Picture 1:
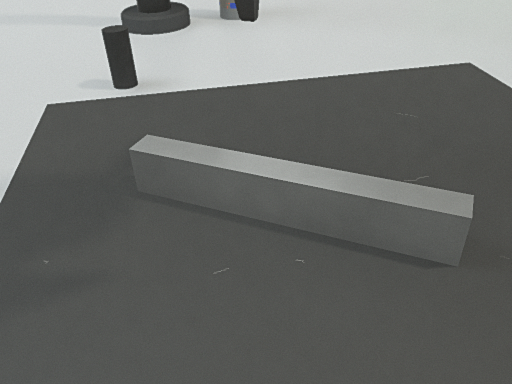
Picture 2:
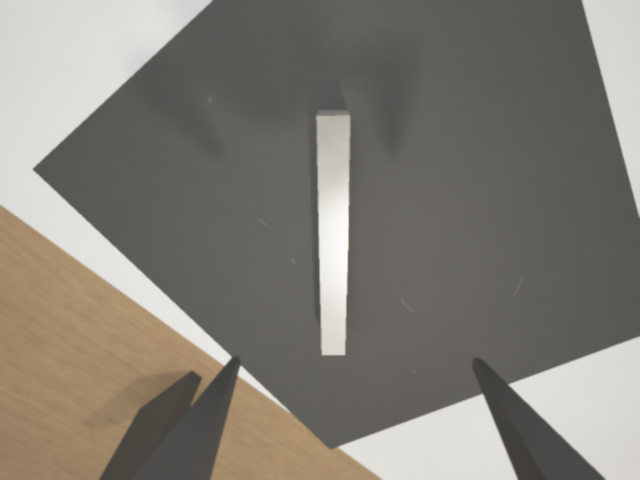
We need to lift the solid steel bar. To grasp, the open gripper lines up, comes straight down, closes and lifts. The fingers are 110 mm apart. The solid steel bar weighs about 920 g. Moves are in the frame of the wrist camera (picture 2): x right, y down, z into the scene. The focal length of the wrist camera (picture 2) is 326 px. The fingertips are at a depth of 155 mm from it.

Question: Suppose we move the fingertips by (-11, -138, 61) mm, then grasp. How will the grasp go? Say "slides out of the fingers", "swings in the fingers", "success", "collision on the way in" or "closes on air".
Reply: swings in the fingers

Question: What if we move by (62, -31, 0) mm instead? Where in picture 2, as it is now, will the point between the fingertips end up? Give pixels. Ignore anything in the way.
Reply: (484, 295)

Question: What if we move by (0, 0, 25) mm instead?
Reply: (349, 344)

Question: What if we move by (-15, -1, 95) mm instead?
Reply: (322, 313)

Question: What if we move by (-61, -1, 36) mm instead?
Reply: (243, 336)

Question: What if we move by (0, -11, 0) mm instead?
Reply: (354, 337)

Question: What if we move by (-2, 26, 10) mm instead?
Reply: (349, 404)

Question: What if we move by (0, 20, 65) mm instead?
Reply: (344, 354)
